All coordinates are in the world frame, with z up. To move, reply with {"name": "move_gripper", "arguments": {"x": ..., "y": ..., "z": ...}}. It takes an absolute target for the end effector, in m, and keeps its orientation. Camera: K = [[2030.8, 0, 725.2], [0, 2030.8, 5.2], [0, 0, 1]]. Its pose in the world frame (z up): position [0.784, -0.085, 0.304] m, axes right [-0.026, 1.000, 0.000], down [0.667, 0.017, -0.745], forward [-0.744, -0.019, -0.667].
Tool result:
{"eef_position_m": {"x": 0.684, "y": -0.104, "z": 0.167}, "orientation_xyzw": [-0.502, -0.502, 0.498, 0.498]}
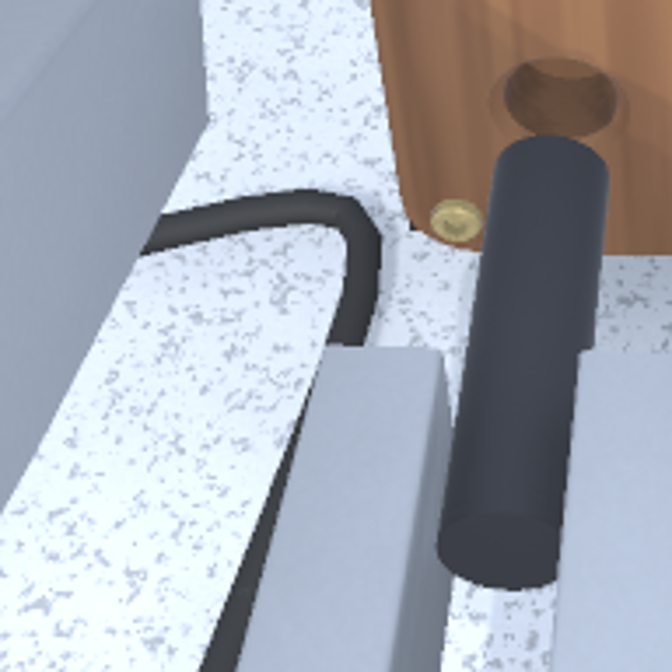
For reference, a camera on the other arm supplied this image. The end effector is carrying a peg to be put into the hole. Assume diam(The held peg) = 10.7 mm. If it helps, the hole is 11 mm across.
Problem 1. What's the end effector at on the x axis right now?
0.684
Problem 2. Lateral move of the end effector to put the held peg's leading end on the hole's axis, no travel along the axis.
{"name": "move_gripper", "arguments": {"x": 0.684, "y": -0.104, "z": 0.167}}
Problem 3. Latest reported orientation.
[-0.502, -0.502, 0.498, 0.498]
